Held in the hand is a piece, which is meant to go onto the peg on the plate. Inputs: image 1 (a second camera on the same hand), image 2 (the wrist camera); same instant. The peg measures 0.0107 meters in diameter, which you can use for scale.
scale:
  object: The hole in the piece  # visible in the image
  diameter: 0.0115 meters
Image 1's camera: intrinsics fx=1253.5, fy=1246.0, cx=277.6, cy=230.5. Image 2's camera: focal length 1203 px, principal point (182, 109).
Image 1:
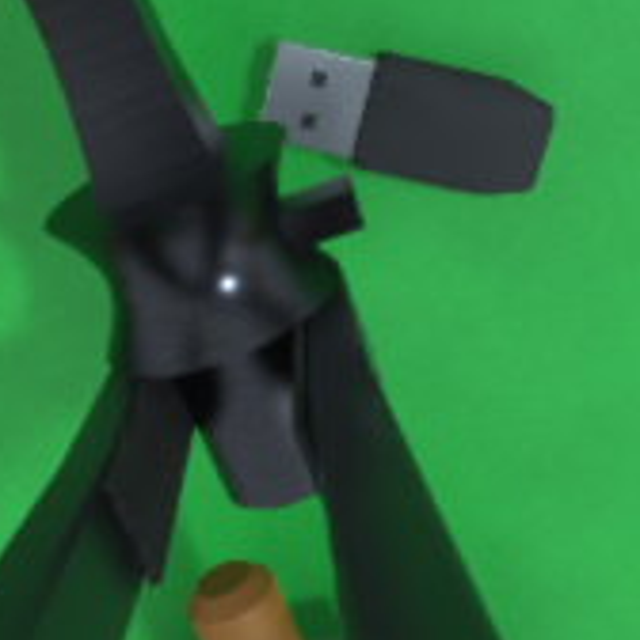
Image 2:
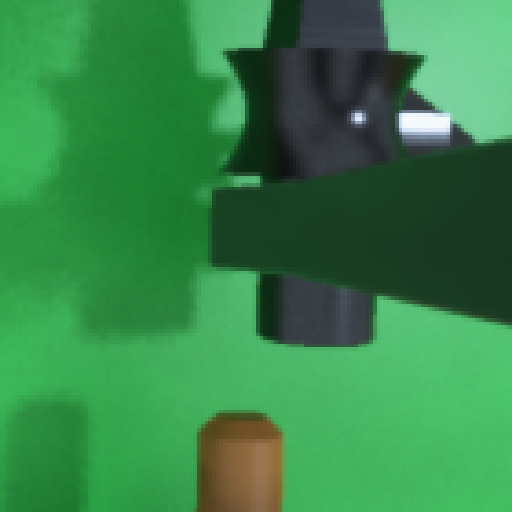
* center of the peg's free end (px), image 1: (223, 578)
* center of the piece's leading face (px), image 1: (290, 468)
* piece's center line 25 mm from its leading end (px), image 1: (208, 277)
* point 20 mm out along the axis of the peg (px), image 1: (156, 430)
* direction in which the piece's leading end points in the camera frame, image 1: [0.35, 0.88, 0.33]
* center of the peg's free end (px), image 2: (241, 415)
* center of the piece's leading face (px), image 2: (314, 337)
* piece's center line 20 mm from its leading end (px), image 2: (319, 184)
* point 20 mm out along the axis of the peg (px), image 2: (245, 254)
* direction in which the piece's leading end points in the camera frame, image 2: [-0.04, 1.00, -0.03]
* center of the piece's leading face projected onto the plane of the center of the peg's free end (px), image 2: (313, 407)
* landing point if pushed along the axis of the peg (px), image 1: (317, 533)
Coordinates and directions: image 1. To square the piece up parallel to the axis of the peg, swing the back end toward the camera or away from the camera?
away
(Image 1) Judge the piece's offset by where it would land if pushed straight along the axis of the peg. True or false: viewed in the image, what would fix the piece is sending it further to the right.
False
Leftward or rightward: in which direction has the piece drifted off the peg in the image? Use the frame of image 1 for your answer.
Rightward
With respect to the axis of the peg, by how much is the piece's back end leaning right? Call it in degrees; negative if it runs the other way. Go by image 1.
-0.6
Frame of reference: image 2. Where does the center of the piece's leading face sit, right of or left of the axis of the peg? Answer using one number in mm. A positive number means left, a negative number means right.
-9
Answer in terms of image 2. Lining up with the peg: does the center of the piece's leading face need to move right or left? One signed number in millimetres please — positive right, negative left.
-9
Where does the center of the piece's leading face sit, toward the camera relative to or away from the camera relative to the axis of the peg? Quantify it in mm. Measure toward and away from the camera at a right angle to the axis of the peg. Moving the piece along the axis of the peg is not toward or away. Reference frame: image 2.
8 mm away
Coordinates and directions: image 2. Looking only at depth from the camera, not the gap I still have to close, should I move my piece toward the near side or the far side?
Toward the near side.
